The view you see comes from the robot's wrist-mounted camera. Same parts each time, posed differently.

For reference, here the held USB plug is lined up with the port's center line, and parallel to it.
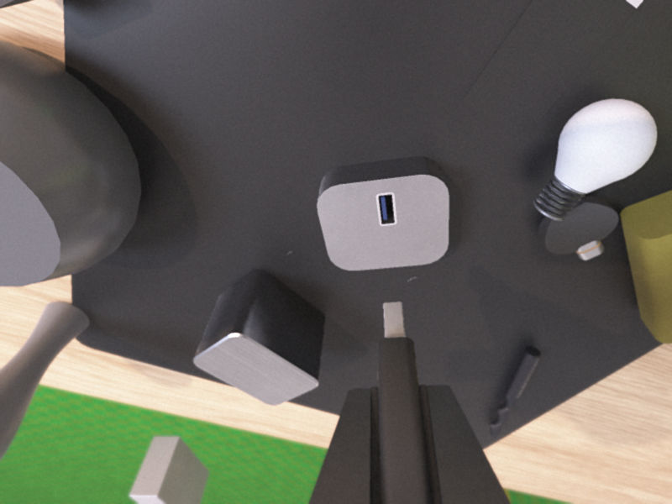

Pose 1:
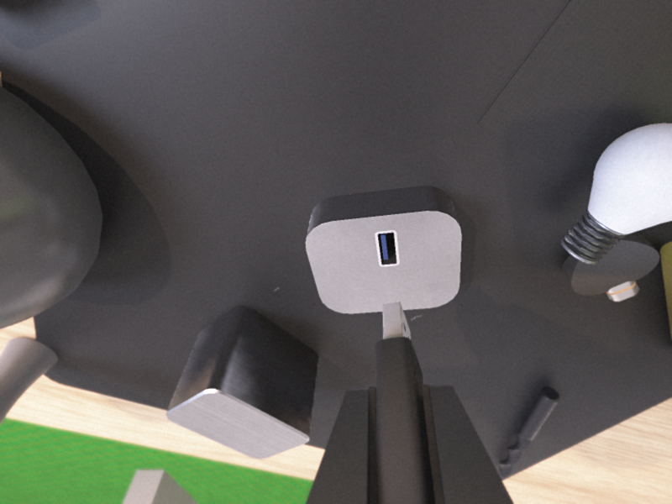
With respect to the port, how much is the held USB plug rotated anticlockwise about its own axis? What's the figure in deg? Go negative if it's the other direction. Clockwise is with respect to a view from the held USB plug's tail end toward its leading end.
9
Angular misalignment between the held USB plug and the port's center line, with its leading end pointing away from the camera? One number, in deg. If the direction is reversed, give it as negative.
0
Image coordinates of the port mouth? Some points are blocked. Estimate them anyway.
(387, 249)

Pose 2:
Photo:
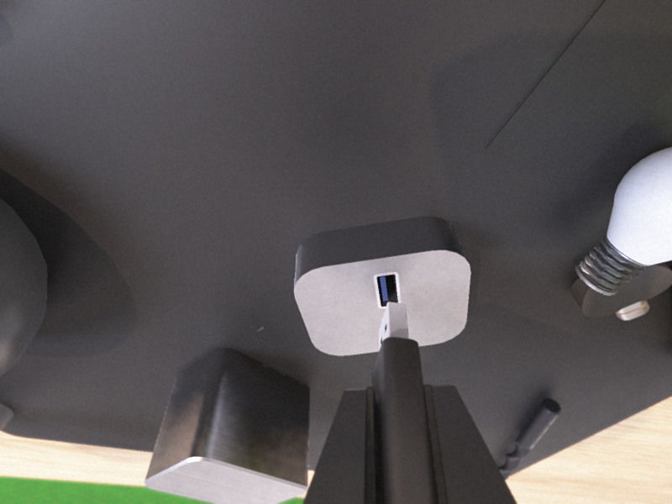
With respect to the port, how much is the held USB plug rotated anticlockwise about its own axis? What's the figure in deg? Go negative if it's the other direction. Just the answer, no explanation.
-17
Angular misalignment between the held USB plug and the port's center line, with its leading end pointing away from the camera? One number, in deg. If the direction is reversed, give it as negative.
3
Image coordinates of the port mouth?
(387, 291)

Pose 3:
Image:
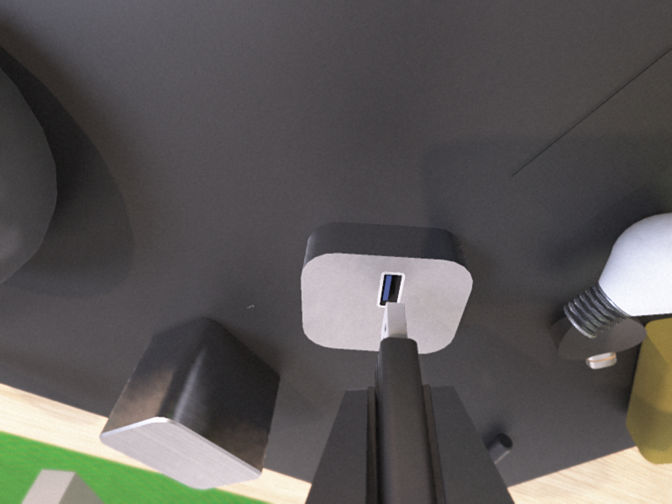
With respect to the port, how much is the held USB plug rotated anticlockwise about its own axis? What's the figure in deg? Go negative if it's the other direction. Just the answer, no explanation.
0
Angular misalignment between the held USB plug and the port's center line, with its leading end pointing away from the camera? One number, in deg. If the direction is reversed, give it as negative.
0
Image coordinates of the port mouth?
(390, 290)

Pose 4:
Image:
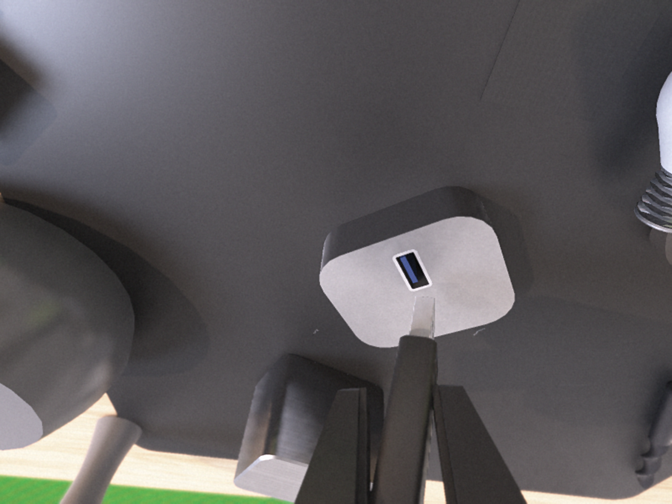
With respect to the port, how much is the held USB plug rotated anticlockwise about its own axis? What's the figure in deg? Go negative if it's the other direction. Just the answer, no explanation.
-17
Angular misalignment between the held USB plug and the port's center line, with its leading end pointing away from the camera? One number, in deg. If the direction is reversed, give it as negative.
-5
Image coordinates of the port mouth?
(412, 271)

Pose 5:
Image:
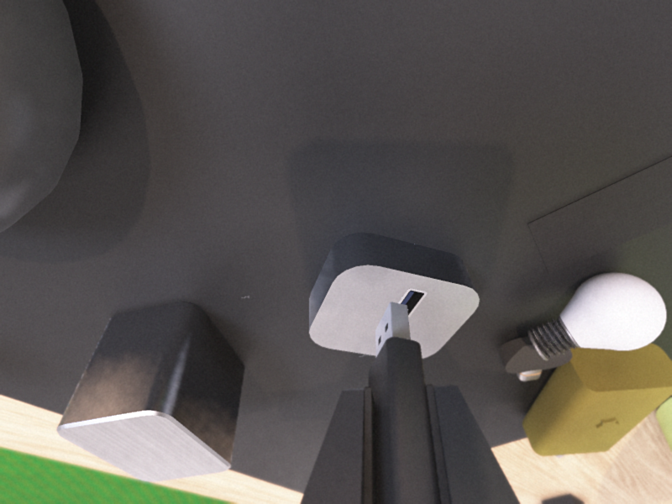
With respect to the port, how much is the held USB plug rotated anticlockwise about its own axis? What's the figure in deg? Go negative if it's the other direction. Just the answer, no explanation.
5
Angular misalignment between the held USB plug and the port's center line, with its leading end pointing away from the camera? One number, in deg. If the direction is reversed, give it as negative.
4
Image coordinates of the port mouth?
(407, 304)
